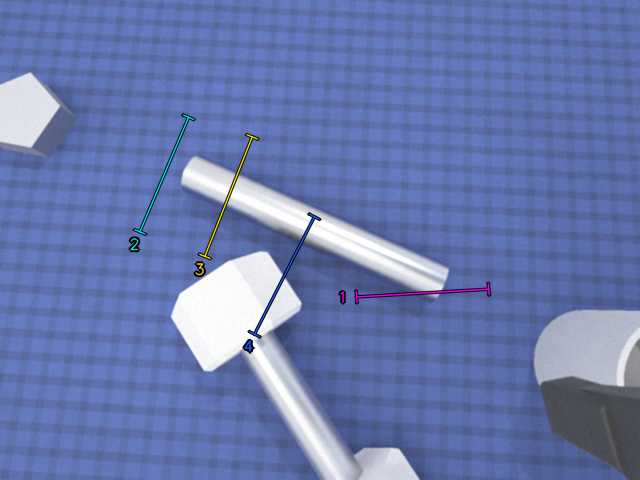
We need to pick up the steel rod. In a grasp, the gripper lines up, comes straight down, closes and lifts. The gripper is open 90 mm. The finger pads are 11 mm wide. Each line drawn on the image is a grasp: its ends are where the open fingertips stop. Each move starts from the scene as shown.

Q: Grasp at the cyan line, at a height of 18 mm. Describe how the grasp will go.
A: The fingers miss it, and close on air.

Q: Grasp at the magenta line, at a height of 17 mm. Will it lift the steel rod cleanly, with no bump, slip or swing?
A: No
